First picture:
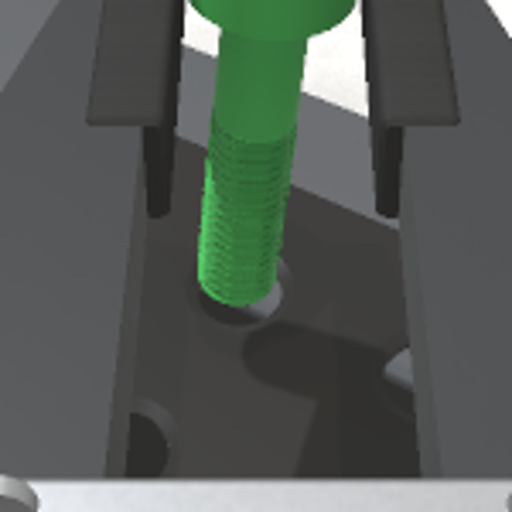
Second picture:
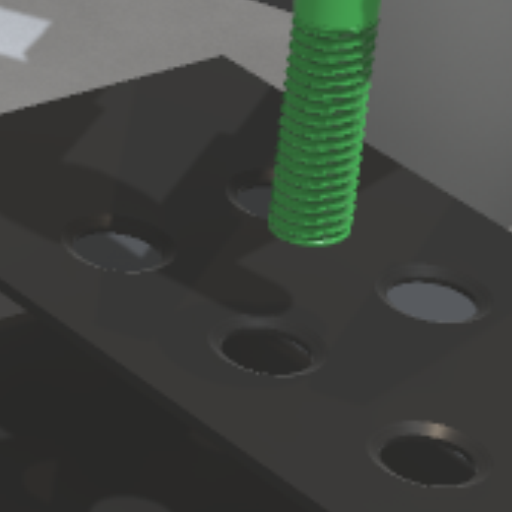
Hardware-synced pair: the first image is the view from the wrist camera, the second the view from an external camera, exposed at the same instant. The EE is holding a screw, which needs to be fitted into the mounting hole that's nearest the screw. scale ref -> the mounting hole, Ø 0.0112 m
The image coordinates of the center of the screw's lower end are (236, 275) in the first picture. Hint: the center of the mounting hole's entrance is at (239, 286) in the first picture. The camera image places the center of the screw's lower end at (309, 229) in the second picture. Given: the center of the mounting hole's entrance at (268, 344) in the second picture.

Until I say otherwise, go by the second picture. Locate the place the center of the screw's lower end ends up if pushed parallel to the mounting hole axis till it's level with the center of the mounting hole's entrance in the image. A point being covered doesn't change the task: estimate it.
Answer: (289, 316)

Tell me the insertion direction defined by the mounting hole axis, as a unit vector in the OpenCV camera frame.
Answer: [-0.05, 0.80, 0.59]

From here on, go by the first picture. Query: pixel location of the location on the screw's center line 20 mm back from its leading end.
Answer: (249, 160)

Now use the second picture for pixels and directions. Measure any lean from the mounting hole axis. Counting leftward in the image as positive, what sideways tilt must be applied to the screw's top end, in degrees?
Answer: -5°

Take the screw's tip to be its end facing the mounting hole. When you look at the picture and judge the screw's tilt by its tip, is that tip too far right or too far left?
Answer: The tip is too far right.

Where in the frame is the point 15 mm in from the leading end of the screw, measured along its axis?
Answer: (323, 114)

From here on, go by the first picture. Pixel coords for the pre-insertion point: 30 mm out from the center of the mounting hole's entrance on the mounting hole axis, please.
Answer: (236, 122)

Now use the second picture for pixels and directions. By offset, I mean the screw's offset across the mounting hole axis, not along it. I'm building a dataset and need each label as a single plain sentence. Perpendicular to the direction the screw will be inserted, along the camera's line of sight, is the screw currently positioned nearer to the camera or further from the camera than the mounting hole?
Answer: It is positioned further from the camera.

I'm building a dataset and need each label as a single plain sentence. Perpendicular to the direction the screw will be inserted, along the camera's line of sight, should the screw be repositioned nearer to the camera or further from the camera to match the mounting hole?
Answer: It should be repositioned nearer to the camera.

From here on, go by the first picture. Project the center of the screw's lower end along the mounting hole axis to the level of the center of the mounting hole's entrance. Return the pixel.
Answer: (237, 338)

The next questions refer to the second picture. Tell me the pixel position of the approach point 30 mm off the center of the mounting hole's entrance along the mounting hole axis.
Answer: (317, 121)
